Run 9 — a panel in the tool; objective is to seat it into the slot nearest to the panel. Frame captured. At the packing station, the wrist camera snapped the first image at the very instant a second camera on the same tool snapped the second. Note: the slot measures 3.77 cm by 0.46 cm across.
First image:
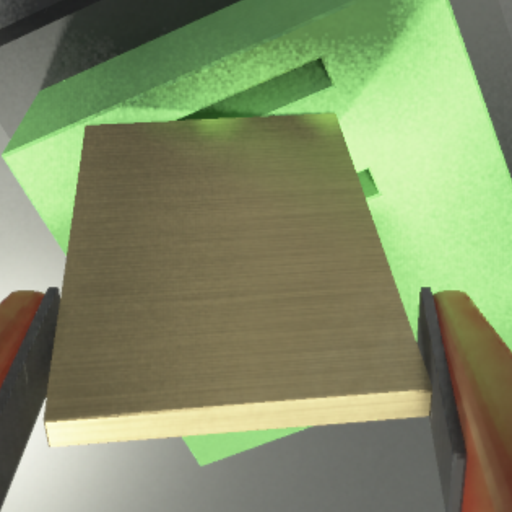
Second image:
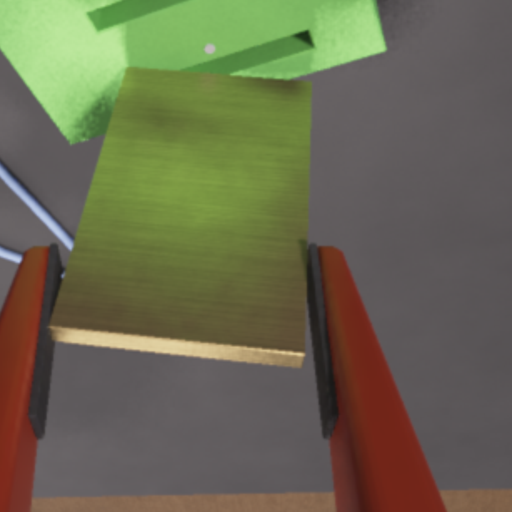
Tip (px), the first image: (212, 129)
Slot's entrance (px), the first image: (211, 121)
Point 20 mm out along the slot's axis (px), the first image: (203, 176)
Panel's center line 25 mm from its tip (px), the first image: (221, 213)
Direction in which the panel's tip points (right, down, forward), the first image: [-0.13, -0.57, 0.81]
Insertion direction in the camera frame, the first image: [-0.03, -0.52, 0.86]
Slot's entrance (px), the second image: (219, 68)
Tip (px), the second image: (217, 80)
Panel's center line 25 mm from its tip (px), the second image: (204, 165)
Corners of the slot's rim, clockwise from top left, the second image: (130, 87), (308, 31), (314, 49), (140, 103)
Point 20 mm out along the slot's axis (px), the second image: (219, 138)
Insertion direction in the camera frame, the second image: [0.03, -0.77, 0.64]
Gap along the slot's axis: 3 mm
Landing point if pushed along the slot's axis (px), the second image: (218, 69)
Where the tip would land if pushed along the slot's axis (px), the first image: (213, 120)
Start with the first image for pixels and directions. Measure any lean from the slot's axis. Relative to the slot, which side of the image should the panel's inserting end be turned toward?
Right
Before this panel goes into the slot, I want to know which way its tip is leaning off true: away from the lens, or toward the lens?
Toward the lens
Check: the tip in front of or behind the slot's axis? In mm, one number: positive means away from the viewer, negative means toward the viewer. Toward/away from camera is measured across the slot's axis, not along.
0
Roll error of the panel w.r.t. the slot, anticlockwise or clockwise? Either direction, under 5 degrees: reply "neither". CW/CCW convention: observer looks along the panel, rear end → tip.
Clockwise
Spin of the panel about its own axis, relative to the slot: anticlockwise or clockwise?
Clockwise
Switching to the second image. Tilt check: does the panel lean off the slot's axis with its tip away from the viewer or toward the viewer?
Away
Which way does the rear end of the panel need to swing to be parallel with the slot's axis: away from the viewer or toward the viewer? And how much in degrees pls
4 degrees away
